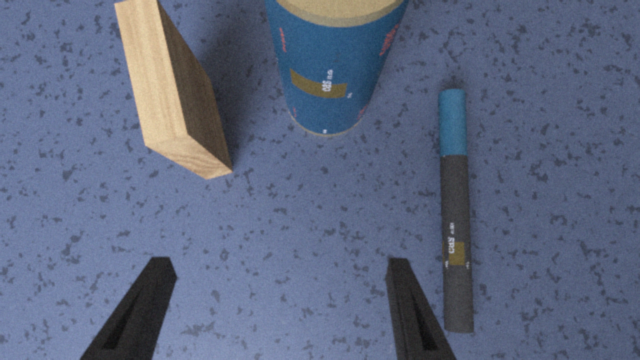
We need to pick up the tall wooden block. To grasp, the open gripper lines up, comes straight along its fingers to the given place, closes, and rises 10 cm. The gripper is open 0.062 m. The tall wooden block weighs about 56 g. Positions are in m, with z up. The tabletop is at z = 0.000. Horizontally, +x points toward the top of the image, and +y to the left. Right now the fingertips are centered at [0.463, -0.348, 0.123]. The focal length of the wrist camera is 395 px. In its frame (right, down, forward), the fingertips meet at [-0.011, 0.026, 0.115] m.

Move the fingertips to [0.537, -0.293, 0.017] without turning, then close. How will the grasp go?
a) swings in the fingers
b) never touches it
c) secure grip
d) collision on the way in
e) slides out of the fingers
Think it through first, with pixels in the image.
Open fingertips: [150, 126] and [256, 127]
Their height above the table: 0.017 m
Way in: clear.
The fingers overlap it by 0.041 m from their tips.
Width at the pads: 0.023 m
Once gripped, the pads press on it head-on.
Weight: about 56 g
Center of mass: [185, 104]
The pads can hold that.
Answer: c
